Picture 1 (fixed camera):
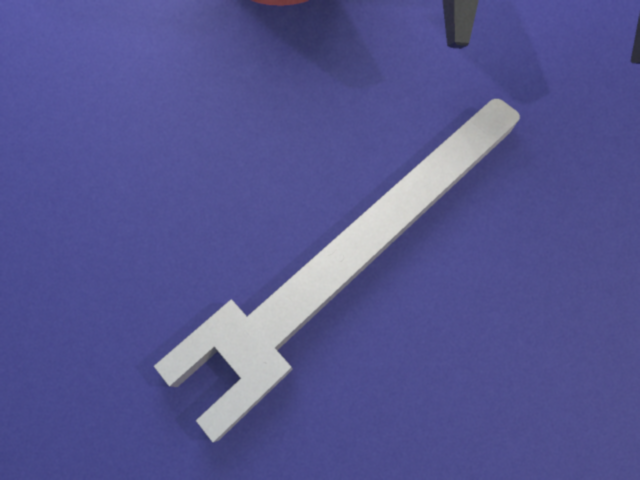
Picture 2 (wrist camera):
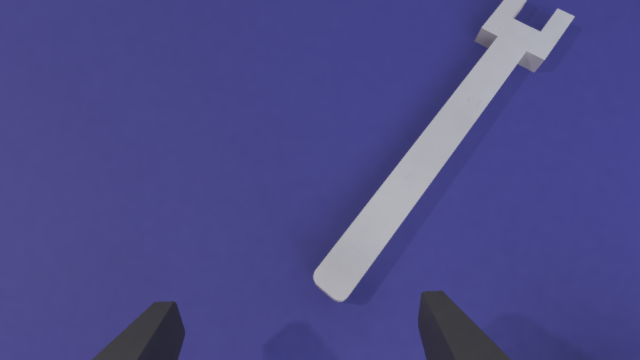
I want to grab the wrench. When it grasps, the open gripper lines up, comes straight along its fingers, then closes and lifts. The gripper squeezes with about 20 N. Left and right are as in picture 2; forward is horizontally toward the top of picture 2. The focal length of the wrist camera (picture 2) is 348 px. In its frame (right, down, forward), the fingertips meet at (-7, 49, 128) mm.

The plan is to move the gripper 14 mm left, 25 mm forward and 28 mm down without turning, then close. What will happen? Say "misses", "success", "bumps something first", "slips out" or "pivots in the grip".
bumps something first
